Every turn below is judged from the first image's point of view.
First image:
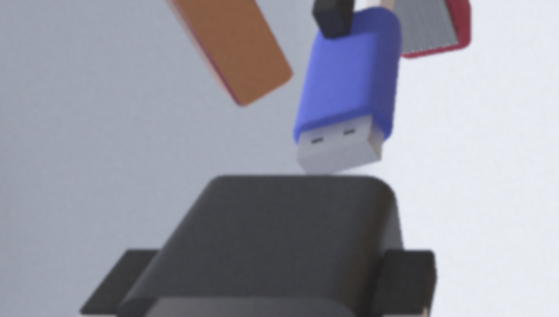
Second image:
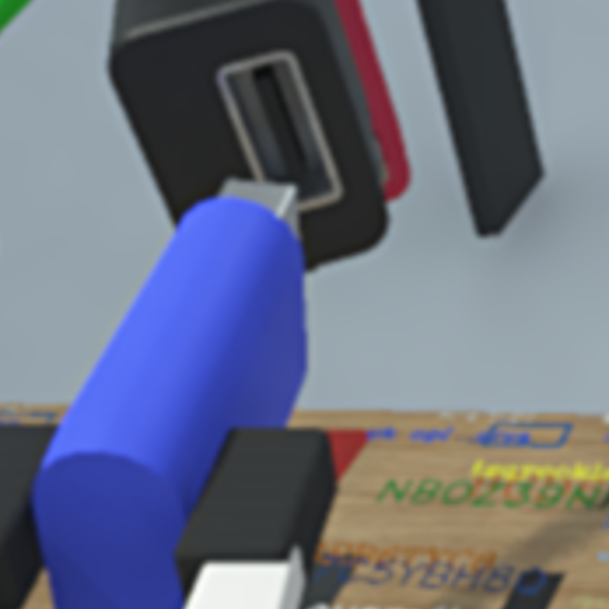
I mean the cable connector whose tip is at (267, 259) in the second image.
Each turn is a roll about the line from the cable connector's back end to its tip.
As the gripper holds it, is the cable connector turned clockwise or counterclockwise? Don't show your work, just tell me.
Counterclockwise

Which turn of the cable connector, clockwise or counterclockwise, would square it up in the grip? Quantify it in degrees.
5.4 deg clockwise
